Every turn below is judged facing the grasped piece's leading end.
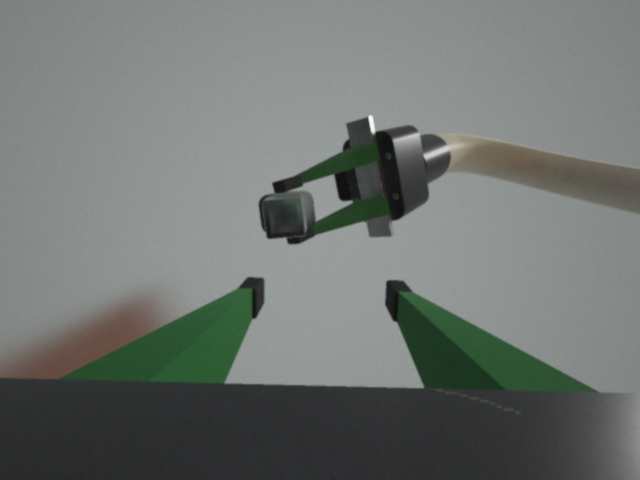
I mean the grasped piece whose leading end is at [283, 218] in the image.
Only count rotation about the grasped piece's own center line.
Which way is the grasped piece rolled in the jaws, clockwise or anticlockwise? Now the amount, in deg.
Clockwise, 7.6 degrees
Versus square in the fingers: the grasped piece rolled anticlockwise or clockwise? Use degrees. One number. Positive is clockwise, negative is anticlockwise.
7.6
